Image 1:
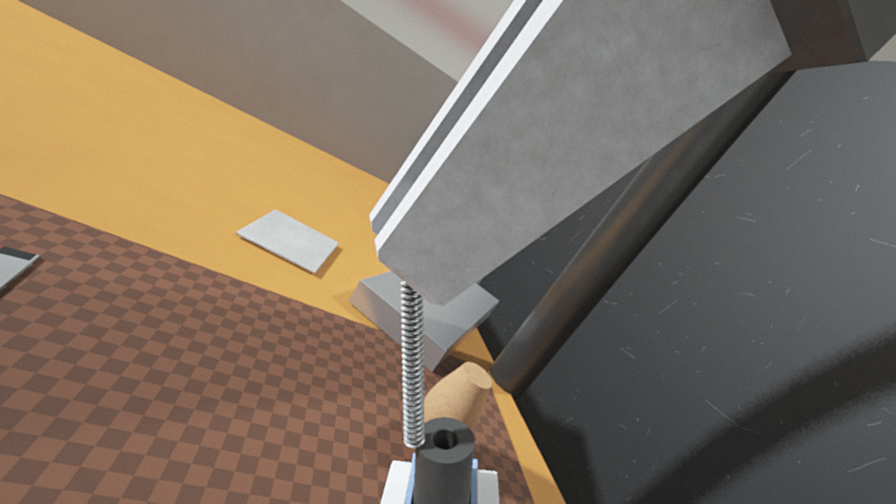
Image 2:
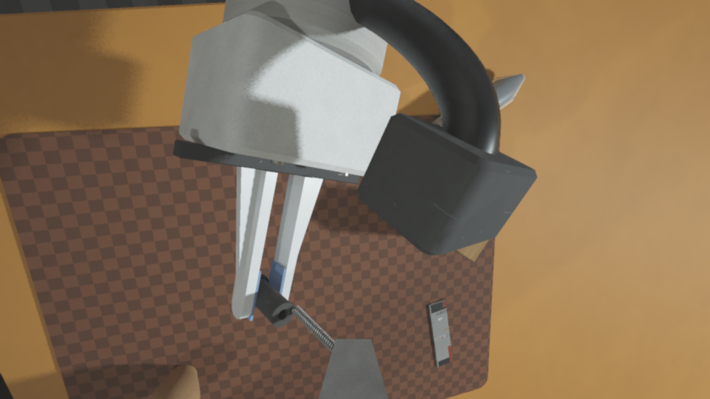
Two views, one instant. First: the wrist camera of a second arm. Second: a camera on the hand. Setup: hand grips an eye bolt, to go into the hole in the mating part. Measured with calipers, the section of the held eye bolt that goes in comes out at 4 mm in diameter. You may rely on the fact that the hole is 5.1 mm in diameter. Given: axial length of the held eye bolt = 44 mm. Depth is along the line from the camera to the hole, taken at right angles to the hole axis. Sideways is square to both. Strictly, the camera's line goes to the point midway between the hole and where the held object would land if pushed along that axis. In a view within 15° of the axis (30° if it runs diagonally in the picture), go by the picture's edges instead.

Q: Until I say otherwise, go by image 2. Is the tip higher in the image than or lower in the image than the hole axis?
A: higher
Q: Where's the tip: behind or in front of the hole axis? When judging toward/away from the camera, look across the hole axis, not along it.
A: behind
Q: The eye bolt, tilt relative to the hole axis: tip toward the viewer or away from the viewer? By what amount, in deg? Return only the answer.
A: toward, 6°
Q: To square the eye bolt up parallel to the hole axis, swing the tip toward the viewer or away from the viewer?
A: away
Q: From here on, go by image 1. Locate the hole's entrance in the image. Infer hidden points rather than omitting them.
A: [445, 438]
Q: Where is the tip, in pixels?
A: [414, 441]
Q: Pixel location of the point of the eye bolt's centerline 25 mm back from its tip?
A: [412, 317]
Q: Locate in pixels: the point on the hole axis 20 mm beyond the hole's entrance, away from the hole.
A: [451, 348]
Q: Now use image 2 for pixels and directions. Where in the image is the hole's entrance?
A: [283, 315]
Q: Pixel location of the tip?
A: [295, 309]
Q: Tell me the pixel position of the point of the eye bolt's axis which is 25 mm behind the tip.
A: [331, 345]
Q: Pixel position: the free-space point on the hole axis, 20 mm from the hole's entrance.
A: [309, 341]
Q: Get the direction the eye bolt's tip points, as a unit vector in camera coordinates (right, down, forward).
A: [-0.69, -0.34, 0.64]
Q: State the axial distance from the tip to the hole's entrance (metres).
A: 0.0003 m
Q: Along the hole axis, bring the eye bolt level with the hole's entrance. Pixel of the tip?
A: [295, 308]
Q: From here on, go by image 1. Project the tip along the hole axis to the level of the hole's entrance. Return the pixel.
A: [414, 442]
